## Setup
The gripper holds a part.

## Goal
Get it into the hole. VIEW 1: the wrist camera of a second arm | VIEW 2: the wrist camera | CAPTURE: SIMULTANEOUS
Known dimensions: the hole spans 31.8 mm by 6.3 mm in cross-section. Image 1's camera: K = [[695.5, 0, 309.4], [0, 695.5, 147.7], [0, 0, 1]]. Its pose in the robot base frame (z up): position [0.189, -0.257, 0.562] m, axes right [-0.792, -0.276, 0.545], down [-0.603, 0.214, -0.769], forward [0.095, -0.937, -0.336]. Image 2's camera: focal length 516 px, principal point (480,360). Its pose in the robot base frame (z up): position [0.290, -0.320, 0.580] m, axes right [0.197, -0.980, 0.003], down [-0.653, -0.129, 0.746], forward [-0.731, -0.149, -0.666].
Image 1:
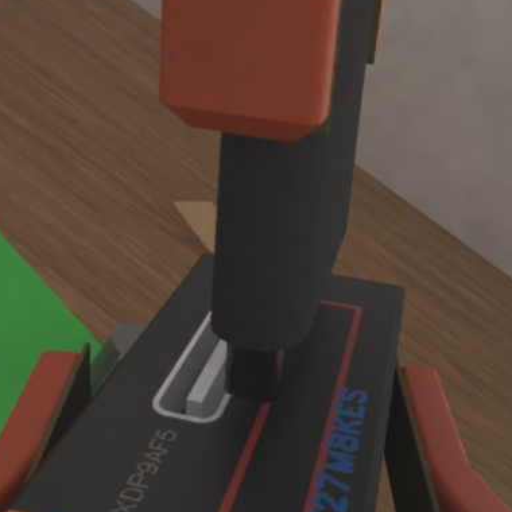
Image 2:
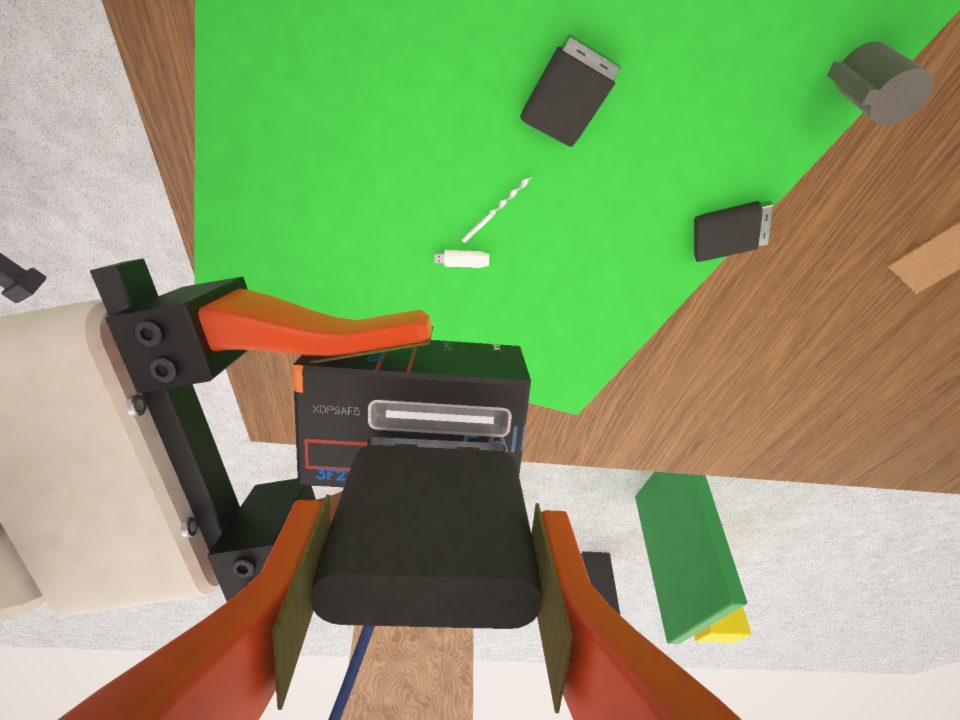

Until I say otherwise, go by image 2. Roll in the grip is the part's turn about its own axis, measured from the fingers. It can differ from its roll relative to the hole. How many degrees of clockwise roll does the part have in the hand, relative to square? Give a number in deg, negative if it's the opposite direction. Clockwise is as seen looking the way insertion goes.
0
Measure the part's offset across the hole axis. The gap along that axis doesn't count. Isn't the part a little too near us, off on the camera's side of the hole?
No
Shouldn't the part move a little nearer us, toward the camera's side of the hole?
Yes
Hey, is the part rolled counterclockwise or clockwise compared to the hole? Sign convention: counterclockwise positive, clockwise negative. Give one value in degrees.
0
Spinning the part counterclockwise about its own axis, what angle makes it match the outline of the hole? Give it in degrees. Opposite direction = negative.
0
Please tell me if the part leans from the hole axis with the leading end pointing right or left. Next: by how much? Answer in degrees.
Left, 1 deg
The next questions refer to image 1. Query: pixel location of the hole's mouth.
(229,331)
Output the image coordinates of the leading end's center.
(283,321)
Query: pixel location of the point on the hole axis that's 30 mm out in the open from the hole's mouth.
(243,98)
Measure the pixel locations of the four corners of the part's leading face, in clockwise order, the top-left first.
(288,261), (329,268), (276,406), (220,395)
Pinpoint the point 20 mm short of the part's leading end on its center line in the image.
(298,165)
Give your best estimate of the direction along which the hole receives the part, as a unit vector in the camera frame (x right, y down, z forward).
[-0.09, 0.94, 0.32]
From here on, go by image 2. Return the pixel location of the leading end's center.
(437,450)
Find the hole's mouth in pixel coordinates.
(439,418)
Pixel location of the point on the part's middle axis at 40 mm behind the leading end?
(429,579)
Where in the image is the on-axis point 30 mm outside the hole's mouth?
(432,494)
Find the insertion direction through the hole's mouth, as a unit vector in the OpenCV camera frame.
[-0.03, -0.34, 0.94]
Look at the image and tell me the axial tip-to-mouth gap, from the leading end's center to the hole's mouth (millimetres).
3 mm
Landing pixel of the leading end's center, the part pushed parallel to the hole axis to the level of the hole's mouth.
(437,444)
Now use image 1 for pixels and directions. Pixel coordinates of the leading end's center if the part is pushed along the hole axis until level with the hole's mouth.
(281,342)
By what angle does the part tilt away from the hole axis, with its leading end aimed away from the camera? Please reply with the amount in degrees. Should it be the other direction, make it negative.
-1
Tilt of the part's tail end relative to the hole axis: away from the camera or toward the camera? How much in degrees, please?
Away, 1 deg
